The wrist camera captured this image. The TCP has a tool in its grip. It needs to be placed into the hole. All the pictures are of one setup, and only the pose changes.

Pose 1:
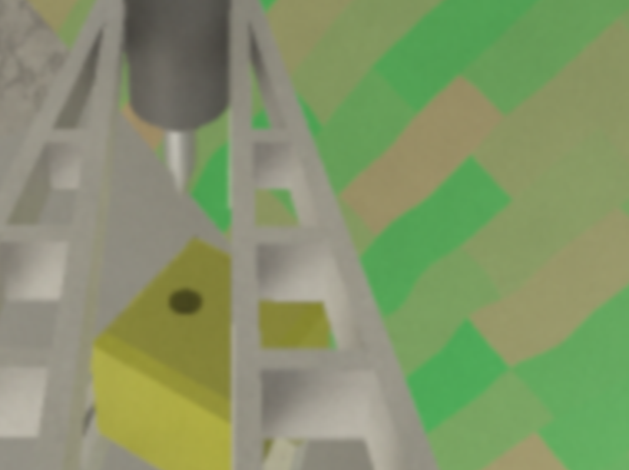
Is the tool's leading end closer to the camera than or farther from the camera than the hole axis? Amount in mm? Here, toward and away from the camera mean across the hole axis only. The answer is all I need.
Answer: closer, 3.4 mm
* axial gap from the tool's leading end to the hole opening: 24.2 mm

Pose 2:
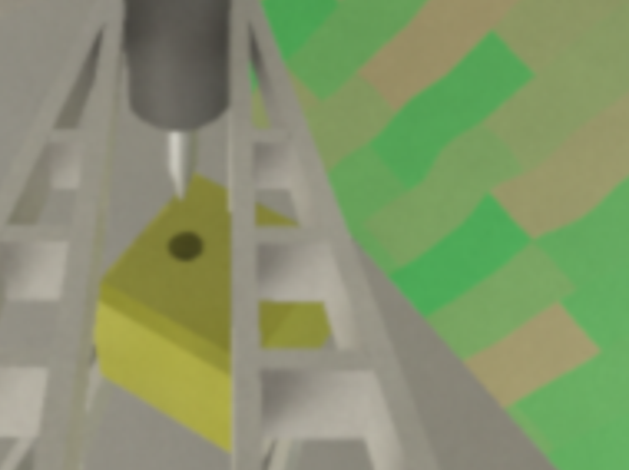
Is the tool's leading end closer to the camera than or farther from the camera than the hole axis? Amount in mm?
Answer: closer, 1.2 mm
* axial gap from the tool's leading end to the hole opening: 11.7 mm

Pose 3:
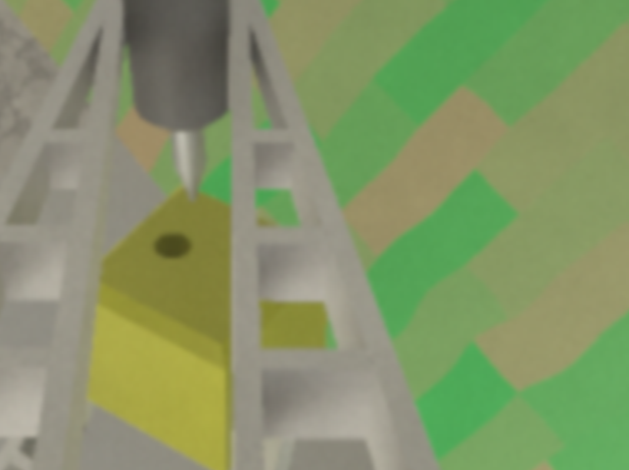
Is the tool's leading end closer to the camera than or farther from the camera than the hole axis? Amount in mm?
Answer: farther, 0.2 mm
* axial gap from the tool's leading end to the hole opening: 7.6 mm

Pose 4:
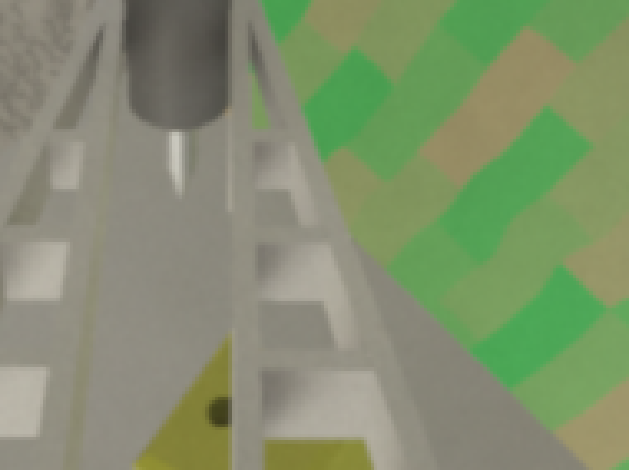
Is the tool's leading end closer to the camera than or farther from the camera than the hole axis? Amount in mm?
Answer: farther, 7.5 mm
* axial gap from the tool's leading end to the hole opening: 38.3 mm

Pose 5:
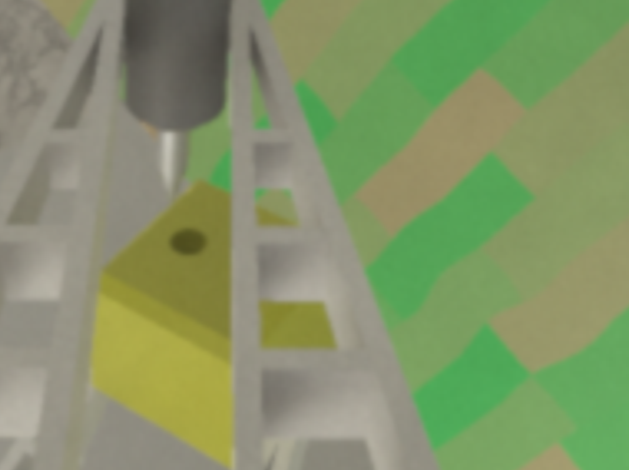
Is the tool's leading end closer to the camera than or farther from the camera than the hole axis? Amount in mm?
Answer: farther, 0.2 mm
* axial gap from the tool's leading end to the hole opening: 7.3 mm

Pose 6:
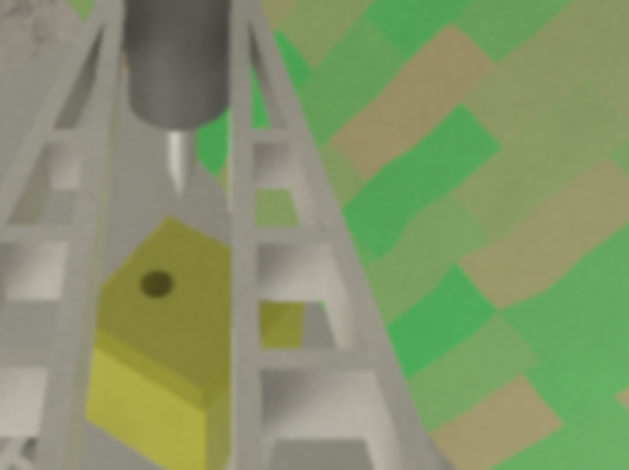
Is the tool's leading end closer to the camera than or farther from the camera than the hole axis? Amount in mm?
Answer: closer, 3.6 mm
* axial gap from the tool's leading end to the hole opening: 21.5 mm

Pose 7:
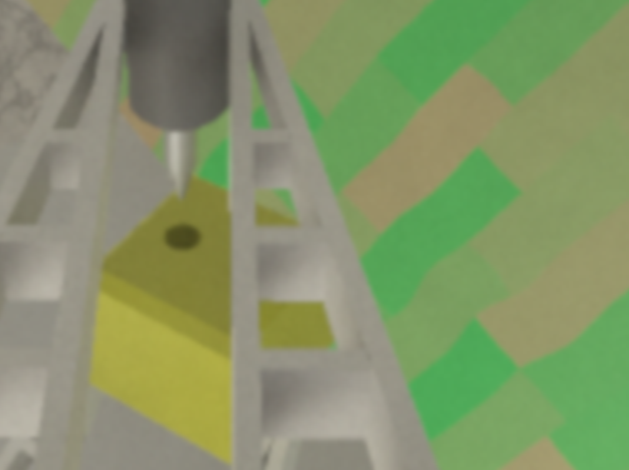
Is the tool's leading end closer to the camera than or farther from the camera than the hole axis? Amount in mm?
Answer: 0.0 mm
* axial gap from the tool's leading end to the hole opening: 7.0 mm
